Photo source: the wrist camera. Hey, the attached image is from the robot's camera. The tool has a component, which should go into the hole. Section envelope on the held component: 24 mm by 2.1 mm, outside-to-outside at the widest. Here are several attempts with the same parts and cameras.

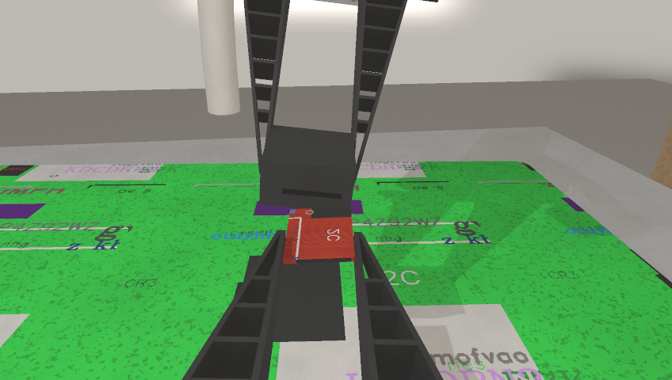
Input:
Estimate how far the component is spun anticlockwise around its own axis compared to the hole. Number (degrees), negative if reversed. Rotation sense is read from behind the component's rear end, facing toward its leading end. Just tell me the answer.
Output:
9
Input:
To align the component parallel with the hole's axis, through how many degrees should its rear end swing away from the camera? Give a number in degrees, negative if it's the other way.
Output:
0
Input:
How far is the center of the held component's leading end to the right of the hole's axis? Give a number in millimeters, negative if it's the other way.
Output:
4
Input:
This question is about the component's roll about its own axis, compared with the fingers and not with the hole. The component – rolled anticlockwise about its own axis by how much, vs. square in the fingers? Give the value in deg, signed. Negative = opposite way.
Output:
5
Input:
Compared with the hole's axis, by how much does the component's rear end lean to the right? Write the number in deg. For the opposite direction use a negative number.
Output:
0
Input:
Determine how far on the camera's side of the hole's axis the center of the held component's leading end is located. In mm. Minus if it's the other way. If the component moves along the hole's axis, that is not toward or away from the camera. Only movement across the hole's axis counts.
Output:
-4
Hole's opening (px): (311, 193)

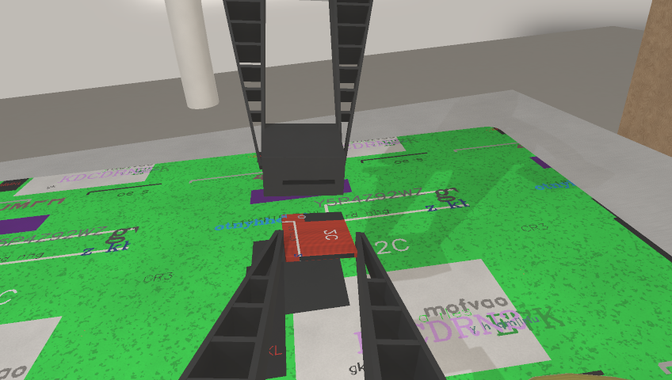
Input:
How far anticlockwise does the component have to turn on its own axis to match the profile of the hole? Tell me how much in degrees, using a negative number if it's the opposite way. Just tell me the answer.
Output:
0
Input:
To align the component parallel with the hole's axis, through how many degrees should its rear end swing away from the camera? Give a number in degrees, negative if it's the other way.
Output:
9
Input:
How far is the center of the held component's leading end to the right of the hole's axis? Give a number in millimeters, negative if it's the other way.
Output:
0
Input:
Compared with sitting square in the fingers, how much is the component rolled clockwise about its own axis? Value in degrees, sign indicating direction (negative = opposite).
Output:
-1
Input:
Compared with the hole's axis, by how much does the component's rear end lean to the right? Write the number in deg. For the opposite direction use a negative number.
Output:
4
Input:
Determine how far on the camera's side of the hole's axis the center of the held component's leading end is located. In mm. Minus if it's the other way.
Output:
3
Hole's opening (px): (309, 182)

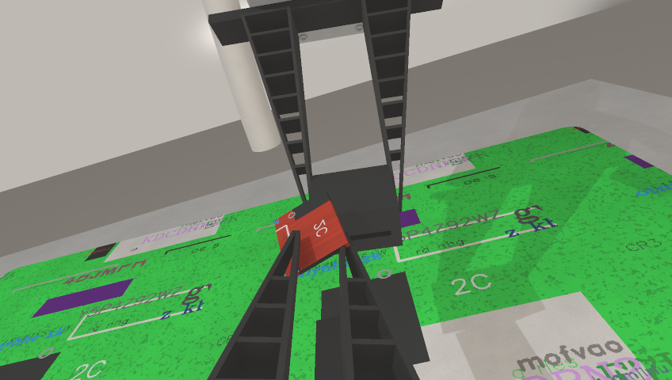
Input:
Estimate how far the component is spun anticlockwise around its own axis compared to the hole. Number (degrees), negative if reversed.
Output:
20
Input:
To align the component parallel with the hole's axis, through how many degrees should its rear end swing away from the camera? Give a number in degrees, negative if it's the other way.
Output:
-6
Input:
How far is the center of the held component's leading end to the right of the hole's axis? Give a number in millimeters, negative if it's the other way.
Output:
-25
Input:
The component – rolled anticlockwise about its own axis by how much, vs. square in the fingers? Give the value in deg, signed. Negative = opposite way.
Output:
31
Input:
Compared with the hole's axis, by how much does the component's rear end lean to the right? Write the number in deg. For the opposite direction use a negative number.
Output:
14
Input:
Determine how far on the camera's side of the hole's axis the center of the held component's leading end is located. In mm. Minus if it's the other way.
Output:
17
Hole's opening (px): (362, 236)

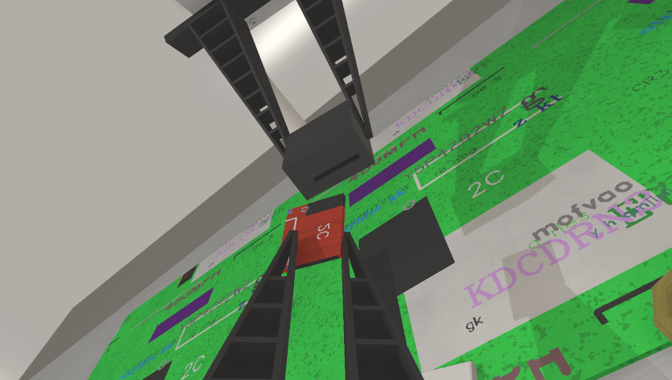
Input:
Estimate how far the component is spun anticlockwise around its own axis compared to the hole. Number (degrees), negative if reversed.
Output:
-8
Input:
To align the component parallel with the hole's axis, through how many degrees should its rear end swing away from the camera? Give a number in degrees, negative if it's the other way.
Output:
-8
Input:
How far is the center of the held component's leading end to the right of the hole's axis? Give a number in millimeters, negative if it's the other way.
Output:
-9
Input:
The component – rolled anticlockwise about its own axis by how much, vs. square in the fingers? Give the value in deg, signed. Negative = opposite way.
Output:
26
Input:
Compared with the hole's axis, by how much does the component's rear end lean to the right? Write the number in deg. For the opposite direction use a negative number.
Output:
-4
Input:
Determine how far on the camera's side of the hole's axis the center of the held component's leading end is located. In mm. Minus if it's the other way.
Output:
1
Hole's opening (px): (336, 168)

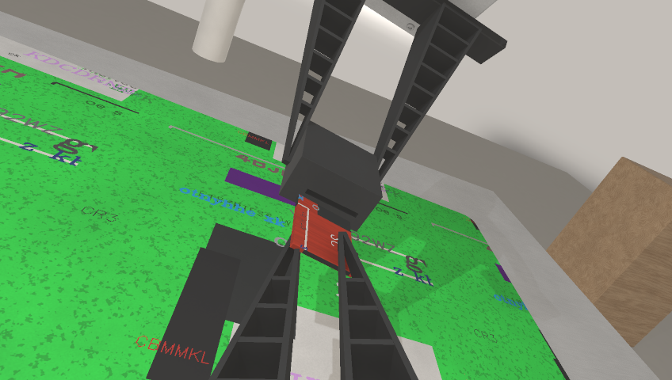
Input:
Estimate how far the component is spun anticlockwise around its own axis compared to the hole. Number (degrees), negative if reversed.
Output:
-3
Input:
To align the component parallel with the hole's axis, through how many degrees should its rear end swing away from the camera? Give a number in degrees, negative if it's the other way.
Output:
2
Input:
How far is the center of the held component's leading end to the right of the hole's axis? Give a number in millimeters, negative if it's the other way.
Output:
-3
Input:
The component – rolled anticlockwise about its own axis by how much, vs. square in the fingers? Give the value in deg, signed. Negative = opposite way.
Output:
-31
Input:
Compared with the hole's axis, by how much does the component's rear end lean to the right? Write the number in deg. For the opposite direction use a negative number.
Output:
1
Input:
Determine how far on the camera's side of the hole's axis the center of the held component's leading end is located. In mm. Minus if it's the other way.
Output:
2
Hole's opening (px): (332, 203)

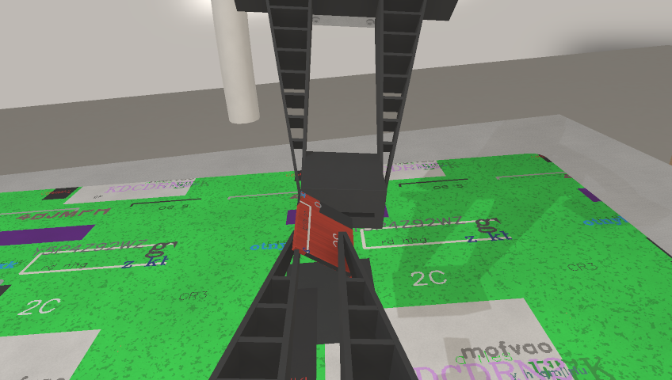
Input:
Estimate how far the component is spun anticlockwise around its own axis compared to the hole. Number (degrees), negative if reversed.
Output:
-31
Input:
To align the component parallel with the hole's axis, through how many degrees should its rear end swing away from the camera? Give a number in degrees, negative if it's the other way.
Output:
-3
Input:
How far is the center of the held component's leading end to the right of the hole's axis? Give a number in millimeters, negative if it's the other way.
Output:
-9
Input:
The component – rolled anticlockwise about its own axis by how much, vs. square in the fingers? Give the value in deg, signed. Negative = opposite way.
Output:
-31
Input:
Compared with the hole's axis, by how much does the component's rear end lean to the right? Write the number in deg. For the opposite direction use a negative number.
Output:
0
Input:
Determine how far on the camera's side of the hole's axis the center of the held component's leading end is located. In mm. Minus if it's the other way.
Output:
17
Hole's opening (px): (348, 214)

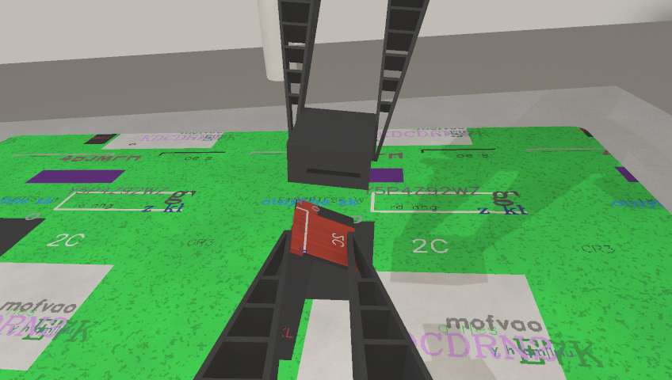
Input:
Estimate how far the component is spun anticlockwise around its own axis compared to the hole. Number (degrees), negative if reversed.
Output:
-21
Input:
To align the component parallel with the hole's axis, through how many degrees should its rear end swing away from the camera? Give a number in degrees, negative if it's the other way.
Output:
8
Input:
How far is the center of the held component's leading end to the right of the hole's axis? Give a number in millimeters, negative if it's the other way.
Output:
0
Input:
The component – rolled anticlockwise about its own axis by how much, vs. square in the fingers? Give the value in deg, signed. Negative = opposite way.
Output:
-21
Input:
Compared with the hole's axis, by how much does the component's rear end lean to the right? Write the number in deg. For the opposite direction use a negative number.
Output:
7
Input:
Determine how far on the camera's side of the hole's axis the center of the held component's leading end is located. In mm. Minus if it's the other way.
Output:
0
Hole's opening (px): (333, 173)

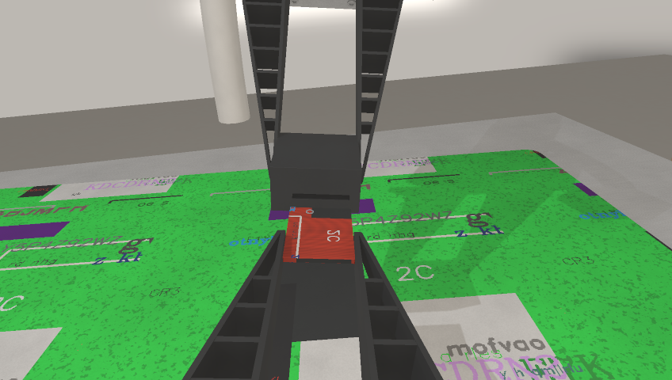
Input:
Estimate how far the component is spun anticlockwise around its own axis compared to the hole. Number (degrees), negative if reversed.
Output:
0
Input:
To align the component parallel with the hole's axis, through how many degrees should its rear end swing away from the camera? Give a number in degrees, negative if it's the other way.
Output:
0
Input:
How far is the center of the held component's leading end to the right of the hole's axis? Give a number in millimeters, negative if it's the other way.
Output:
0
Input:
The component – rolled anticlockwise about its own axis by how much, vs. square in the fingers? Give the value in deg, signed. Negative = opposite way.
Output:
0
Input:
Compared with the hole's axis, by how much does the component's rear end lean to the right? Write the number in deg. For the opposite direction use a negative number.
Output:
0
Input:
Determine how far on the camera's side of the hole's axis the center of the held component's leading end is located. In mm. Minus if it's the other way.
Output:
0
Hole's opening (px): (320, 196)
